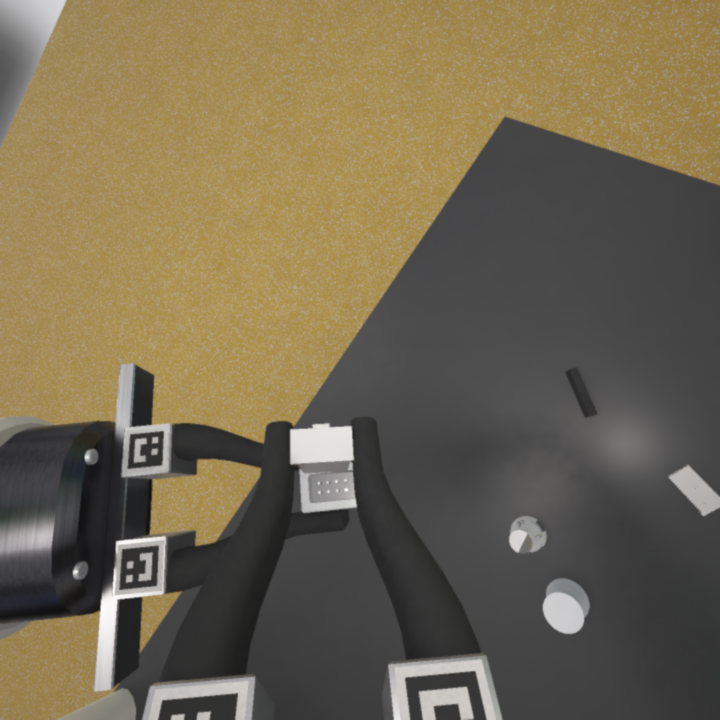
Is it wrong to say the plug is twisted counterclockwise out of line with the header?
Yes

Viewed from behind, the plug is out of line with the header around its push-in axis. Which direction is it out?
Clockwise

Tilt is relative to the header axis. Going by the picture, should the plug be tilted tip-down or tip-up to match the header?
tip-up

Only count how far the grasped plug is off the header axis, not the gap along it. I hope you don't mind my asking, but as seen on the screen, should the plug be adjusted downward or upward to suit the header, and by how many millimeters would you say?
Downward, 8.6 mm

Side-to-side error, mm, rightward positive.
-2.3 mm

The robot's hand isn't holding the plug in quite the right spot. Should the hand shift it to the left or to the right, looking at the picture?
It should shift it to the right.

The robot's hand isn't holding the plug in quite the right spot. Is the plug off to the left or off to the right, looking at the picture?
It's off to the left.

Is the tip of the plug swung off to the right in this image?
No.

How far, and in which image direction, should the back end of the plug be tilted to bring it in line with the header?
2° to the left
